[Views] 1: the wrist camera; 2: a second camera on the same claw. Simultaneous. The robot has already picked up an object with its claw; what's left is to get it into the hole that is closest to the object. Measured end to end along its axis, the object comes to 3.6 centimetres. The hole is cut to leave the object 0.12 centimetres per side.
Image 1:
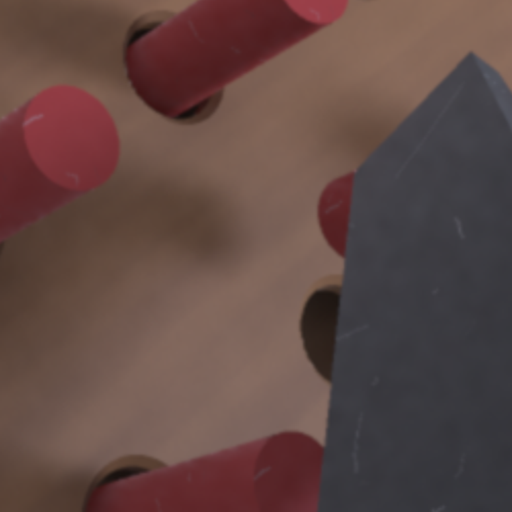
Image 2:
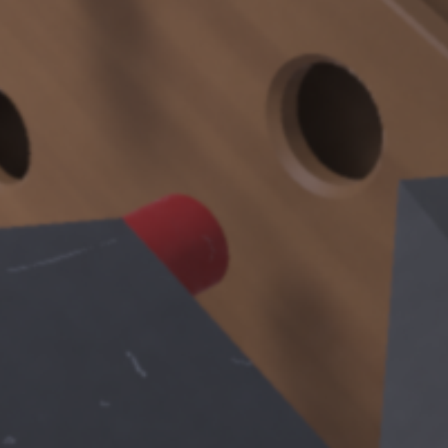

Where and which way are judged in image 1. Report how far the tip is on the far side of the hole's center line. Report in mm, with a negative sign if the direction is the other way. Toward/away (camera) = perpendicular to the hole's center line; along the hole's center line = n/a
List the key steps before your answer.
Image 1: tip at [354, 219], hole at [347, 334]
Image 2: tip at [188, 241], hole at [322, 126]
Let g be the gap along the axis, d the offset away from image 1's camera, and s the offset downward in image 1
s ≈ -11.5 mm
In image 1 it looks 5.0 mm out along the axis: 0.67 g + 0.74 d + 0.03 s = 5.0
In image 2 it looks 6.2 mm across the axis (down is positive): -0.96 d - 0.3 s = 6.2
Solving: g = 11.1 mm, d = -2.9 mm
Answer: -2.9
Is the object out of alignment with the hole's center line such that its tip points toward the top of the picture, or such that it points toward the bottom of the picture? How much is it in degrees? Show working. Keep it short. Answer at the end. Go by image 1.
Tip at [354, 219]
10 mm back along its center line: [410, 196]
If it were straight, that would be at [415, 192]
The difference has a component of 2.6 px toward the bottom of the picture
At about 9.72 px/mm, that's 2.6 / 9.72 = 0.3 mm
Its back end leans asin(0.3 / 10) = 2° that way, so its tip points toward the top of the picture
Answer: Up, 2 degrees
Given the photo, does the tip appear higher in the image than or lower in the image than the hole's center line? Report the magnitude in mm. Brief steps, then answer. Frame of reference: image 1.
Tip at [354, 219], hole at [347, 334]
Gap along the axis ≈ 11.2 mm
Pushed straight in, it lands at [291, 246]
Its miss has a component of 102.1 px toward the top of the picture
Scale that way ≈ 8.91 px/mm
Offset = 102.1 / 8.91 = 11.5 mm
Answer: Higher, 11.5 mm
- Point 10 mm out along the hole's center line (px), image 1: [405, 313]
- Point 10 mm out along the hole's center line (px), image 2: [245, 153]
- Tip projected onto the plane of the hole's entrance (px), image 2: [272, 210]
